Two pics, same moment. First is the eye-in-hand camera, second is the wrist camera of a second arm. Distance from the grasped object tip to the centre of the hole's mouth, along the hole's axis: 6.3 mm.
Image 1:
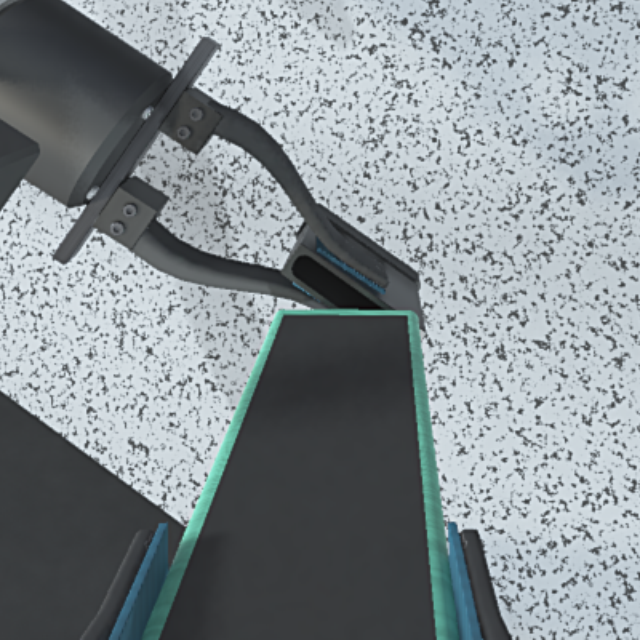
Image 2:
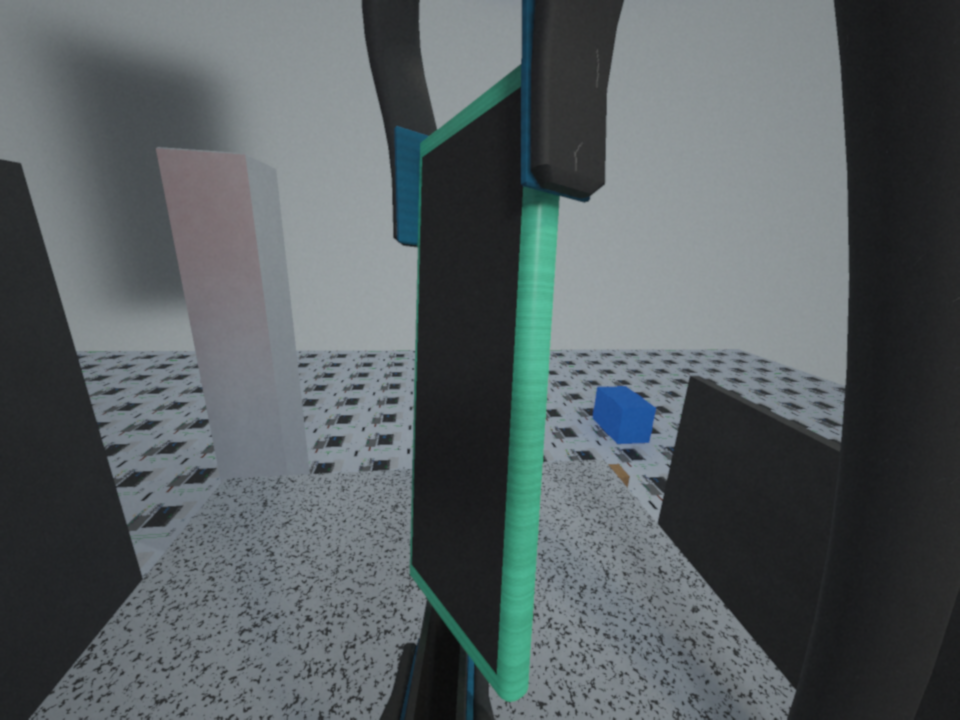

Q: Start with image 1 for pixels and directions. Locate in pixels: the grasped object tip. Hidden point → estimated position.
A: (346, 319)
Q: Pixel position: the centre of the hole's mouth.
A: (353, 302)
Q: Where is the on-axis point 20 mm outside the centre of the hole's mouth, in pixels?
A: (350, 325)
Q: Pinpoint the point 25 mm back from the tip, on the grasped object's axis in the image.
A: (341, 354)
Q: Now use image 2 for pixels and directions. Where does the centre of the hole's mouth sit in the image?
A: (443, 643)
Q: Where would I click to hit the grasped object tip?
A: (458, 621)
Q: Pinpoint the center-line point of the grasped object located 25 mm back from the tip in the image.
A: (462, 533)
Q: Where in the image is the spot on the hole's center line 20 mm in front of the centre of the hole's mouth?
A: (442, 575)
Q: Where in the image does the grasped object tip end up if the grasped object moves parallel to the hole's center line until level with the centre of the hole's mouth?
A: (458, 642)
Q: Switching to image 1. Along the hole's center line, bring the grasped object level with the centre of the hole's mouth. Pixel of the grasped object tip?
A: (347, 312)
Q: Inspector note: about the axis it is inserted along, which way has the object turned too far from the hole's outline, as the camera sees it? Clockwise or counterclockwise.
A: counterclockwise
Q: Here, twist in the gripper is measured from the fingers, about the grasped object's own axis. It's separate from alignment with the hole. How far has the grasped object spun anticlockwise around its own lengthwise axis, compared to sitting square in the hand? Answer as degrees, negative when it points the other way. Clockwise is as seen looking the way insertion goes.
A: 0
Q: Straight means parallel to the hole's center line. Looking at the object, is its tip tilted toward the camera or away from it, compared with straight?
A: toward
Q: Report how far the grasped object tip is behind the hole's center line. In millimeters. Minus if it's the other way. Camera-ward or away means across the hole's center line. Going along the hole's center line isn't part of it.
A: 3.8
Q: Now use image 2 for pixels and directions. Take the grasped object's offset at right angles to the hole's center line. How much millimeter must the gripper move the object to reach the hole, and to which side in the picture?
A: 4.2 mm to the left
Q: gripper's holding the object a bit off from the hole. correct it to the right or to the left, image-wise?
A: to the left
